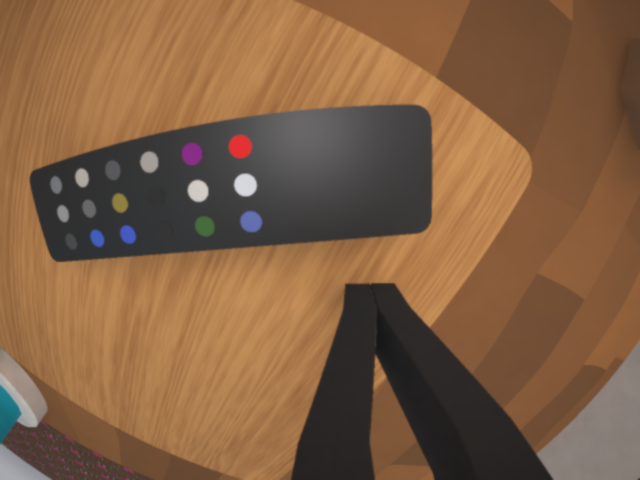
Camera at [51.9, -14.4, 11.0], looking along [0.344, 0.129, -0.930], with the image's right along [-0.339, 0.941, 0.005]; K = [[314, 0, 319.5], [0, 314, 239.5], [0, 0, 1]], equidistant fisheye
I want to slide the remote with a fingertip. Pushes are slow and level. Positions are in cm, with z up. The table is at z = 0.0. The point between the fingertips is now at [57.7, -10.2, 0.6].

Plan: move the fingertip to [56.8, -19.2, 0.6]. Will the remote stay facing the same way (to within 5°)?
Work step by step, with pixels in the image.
The push goes from [368, 304] to [155, 211].
In the image, it goes mostly left.
The center of mass is at [196, 186].
The push's line passes below the center of mass.
Pushing left, below the center of mass, turns it clockwise.
Answer: No.

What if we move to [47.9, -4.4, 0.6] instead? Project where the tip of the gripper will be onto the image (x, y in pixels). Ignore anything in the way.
[575, 138]

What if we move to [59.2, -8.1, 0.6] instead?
[397, 342]
